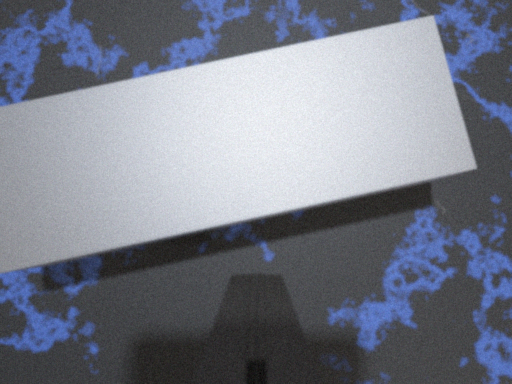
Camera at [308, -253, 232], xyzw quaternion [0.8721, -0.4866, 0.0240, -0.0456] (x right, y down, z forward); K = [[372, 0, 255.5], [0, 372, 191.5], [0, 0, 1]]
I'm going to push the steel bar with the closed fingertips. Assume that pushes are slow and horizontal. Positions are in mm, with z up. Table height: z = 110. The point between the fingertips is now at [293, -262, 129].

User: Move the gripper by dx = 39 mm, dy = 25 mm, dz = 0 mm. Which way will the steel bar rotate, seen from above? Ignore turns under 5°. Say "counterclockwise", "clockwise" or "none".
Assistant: counterclockwise

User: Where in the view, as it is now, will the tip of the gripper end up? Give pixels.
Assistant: [254, 129]

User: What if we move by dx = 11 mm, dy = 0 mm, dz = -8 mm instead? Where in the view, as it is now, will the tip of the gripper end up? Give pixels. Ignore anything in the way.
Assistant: [276, 258]

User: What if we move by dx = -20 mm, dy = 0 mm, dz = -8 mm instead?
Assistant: [221, 350]
